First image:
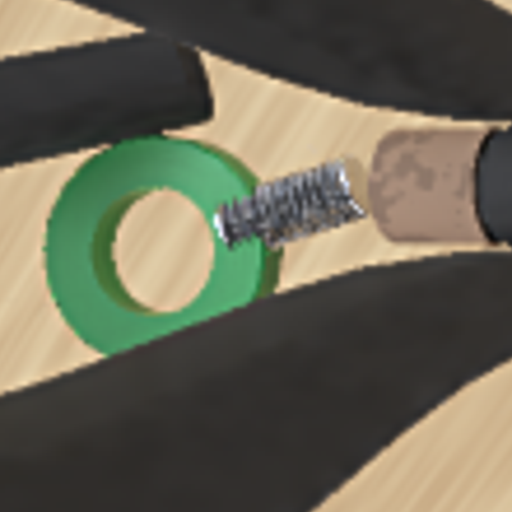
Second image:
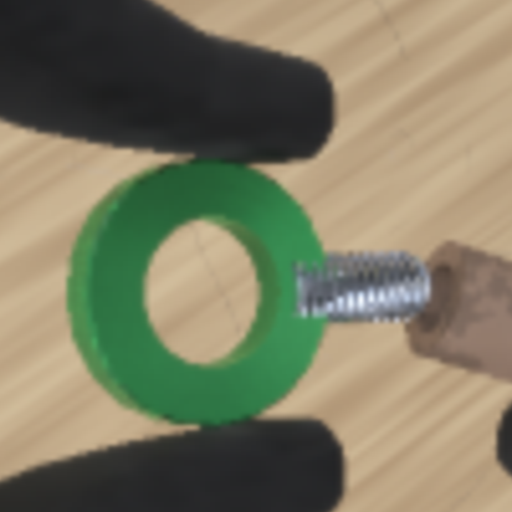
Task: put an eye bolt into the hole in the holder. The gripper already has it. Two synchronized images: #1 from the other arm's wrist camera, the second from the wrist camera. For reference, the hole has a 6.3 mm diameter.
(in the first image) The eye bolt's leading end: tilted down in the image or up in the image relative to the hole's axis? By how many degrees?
up, 18 degrees
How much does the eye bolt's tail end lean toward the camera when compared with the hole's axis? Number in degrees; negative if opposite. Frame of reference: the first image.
9
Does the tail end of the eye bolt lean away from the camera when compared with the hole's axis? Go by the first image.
no
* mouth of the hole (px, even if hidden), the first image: [399, 186]
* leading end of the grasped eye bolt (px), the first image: [361, 185]
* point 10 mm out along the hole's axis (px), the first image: [298, 186]
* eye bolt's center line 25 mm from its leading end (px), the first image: [101, 271]
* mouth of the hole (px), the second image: [434, 297]
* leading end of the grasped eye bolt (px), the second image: [411, 286]
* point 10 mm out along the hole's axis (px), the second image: [329, 263]
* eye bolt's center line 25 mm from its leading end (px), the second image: [129, 294]
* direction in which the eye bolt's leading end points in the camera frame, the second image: [0.79, -0.01, 0.61]
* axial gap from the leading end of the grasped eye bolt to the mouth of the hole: 3 mm
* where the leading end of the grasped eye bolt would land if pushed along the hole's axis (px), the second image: [441, 296]
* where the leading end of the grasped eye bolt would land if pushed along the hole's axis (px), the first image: [391, 184]
